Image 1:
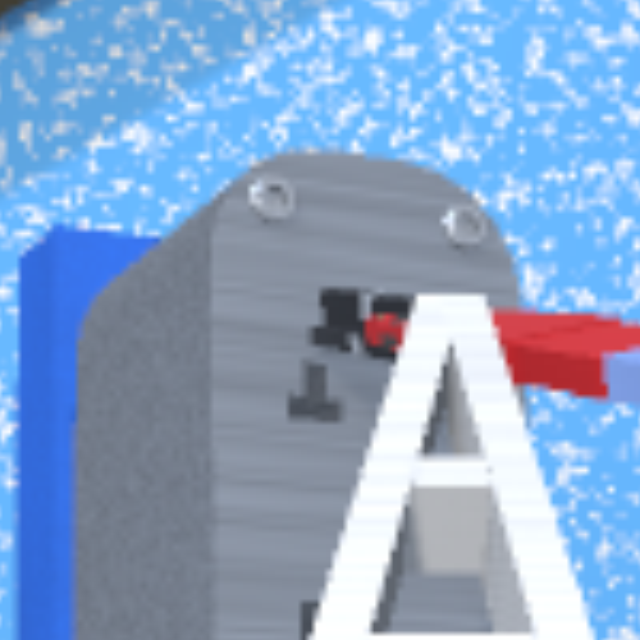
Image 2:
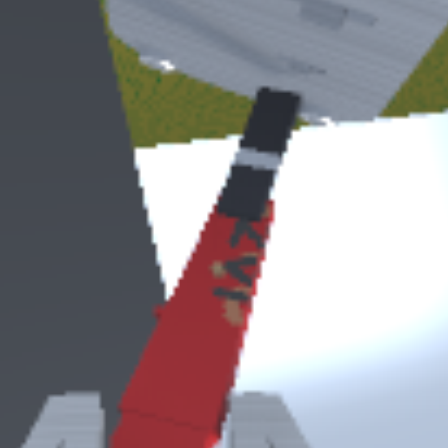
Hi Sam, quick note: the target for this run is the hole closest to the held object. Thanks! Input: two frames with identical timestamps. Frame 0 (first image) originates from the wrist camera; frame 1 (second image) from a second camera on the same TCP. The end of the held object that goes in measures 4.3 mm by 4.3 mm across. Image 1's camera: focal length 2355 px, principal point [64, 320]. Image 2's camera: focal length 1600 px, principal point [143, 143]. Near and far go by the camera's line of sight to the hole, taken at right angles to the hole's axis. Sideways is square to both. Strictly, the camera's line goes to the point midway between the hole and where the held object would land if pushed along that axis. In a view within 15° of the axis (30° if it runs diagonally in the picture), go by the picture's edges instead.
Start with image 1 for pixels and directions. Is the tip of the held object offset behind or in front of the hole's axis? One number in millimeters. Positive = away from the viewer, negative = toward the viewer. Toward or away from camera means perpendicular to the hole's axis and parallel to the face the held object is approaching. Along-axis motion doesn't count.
4

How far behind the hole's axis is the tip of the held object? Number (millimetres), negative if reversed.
4

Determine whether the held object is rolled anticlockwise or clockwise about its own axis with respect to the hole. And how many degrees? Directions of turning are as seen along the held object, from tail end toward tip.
Hard to tell from this view: probably between 1° anticlockwise and 29° anticlockwise. A closer look or another angle would help.

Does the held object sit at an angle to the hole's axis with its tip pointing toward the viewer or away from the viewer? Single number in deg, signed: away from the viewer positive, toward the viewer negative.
12

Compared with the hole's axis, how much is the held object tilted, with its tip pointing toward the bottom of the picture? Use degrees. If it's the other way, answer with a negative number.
-17

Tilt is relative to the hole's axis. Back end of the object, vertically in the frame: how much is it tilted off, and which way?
17°, down
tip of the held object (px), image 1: [330, 314]
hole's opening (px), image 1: [315, 391]
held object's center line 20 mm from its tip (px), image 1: [449, 333]
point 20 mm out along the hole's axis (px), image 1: [435, 321]
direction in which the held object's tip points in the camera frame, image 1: [-0.33, -0.07, 0.94]
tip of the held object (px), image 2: [283, 102]
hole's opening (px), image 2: [299, 67]
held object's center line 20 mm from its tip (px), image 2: [222, 272]
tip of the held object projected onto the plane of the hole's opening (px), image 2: [291, 79]
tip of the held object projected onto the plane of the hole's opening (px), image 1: [317, 322]

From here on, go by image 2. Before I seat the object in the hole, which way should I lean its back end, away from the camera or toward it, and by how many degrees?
Away from the camera, by 21 degrees.

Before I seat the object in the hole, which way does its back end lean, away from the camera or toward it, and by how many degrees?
Toward the camera, by 21 degrees.
